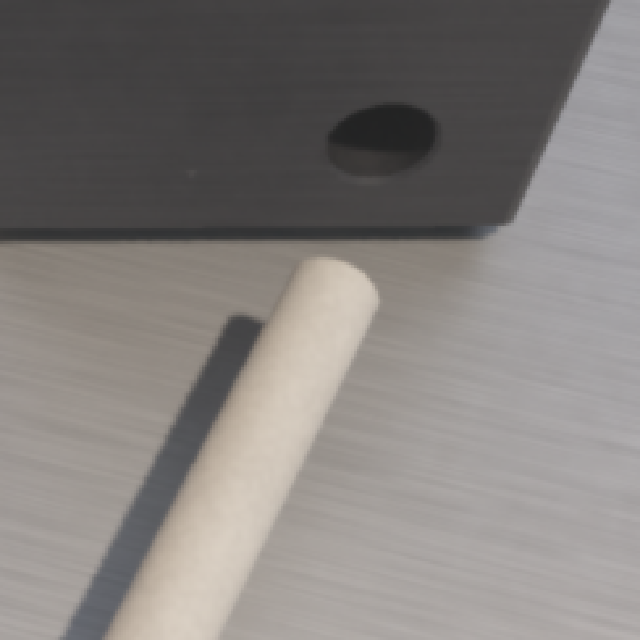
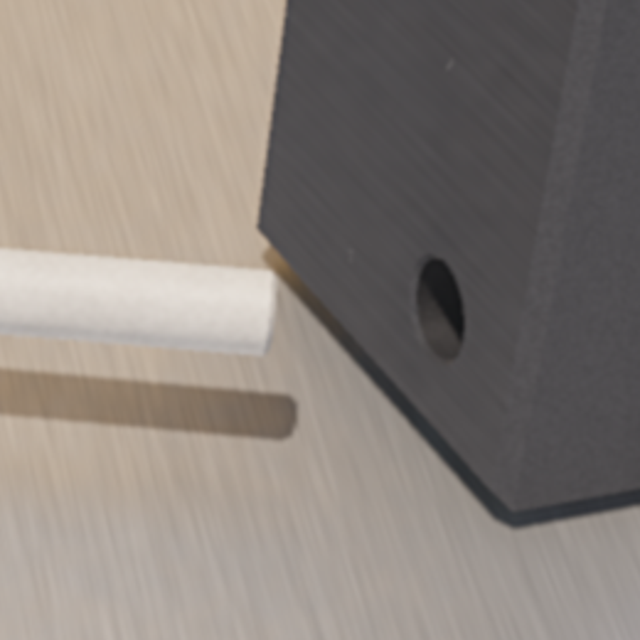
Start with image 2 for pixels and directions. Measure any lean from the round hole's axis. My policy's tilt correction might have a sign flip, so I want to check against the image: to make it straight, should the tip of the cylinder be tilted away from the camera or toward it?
The tip should be tilted away from the camera.

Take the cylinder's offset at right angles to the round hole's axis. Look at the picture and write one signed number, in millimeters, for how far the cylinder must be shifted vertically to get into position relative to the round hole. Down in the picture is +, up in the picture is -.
+2.0 mm

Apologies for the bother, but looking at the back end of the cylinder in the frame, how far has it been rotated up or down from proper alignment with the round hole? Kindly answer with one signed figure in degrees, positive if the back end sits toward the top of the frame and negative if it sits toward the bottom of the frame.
+14°

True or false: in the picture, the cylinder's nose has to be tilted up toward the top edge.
True

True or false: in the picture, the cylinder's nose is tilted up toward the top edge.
False

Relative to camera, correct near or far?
Near
